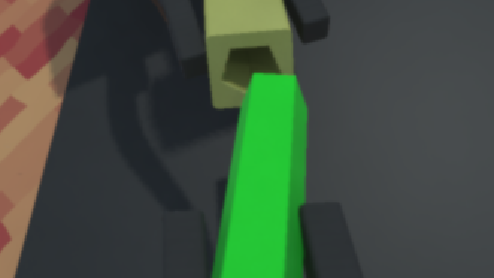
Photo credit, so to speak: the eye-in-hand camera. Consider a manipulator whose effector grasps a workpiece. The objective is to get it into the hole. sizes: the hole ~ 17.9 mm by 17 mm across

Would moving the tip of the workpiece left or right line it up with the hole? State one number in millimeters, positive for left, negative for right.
5
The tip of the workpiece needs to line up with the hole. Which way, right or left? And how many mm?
5 mm left
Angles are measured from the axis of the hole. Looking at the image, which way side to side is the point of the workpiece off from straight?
Right
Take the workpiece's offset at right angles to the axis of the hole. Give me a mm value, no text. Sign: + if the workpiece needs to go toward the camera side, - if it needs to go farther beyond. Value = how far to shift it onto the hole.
-2
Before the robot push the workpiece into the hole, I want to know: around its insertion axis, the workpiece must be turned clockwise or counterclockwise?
Counterclockwise
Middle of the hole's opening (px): (251, 70)
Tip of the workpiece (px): (274, 97)
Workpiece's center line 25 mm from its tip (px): (267, 162)
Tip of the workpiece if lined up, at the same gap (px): (257, 107)
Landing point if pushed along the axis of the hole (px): (266, 60)
